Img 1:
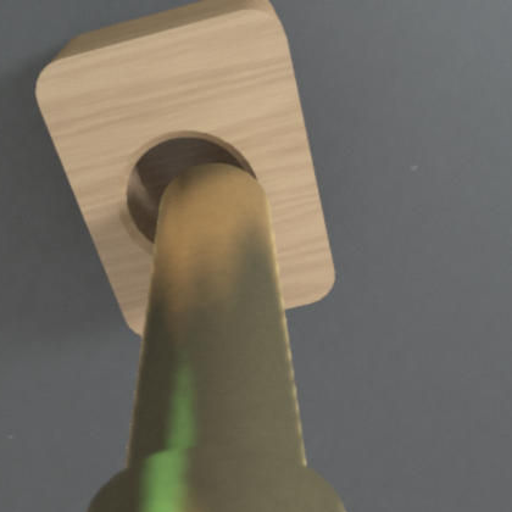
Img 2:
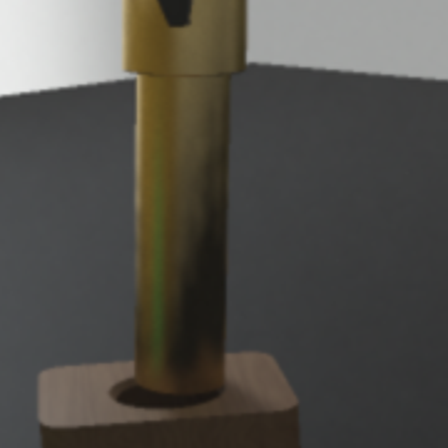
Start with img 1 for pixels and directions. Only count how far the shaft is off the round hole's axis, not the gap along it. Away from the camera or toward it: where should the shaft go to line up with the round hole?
Toward it
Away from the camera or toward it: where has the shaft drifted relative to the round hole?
Away from it
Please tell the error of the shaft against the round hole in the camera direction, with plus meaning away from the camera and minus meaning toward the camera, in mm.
+2 mm
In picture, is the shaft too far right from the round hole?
Yes
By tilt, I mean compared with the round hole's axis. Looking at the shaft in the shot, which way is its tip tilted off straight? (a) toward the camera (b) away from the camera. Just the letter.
a
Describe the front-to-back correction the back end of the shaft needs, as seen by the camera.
Leaning toward the camera
